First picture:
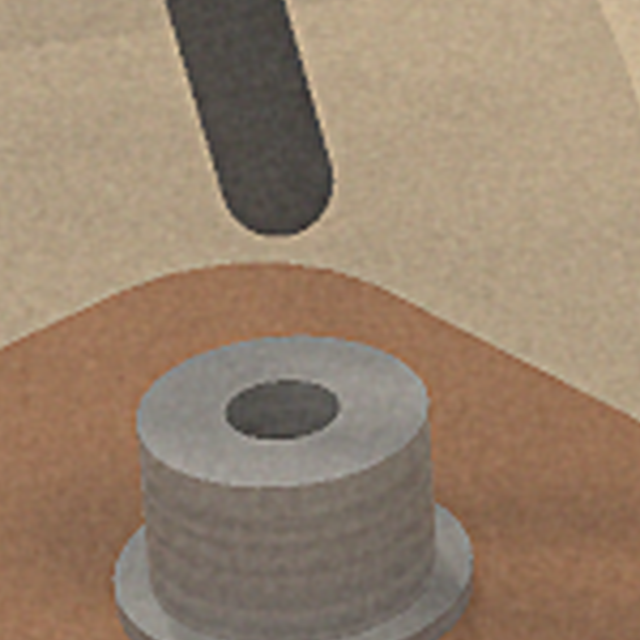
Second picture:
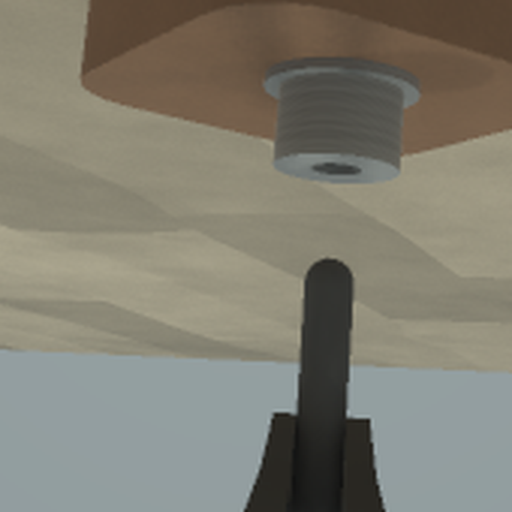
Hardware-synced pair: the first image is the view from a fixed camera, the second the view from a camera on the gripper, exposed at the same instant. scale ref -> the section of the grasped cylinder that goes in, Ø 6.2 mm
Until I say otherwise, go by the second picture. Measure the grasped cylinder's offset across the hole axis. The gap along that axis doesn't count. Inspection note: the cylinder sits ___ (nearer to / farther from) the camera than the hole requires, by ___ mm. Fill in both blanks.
Nearer to, 1.2 mm

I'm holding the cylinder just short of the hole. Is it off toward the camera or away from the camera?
It's off toward the camera.

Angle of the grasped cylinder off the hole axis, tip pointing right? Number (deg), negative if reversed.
-1

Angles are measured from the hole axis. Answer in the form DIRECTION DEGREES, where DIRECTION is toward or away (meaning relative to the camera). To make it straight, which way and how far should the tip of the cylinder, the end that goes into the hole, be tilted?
away 11

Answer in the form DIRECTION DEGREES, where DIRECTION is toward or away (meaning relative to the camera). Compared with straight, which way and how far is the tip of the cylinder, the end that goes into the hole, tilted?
toward 11
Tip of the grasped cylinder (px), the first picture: (291, 229)
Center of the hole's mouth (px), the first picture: (282, 409)
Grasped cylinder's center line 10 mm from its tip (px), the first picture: (245, 70)
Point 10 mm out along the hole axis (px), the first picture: (271, 254)
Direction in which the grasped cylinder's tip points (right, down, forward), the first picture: [0.21, 0.88, 0.42]
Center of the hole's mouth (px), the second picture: (336, 169)
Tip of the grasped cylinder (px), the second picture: (330, 258)
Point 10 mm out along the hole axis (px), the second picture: (331, 246)
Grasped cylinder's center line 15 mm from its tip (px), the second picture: (323, 379)
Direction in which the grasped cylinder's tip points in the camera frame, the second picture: [0.06, -1.00, 0.07]
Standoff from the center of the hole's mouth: 0.0118 m
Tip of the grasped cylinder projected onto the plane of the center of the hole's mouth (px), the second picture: (337, 167)
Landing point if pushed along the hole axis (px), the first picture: (303, 412)
